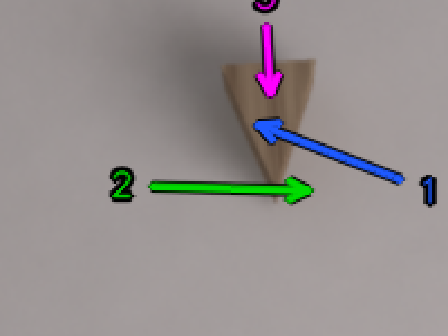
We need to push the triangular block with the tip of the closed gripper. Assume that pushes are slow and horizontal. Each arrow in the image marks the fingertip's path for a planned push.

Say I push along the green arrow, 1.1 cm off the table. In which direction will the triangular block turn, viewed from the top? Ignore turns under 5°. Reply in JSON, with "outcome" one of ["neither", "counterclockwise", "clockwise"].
{"outcome": "counterclockwise"}

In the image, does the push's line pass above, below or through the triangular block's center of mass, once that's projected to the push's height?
Below it

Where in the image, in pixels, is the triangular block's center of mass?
(270, 115)

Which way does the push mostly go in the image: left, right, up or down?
right

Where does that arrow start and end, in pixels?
From (153, 186) to (307, 190)
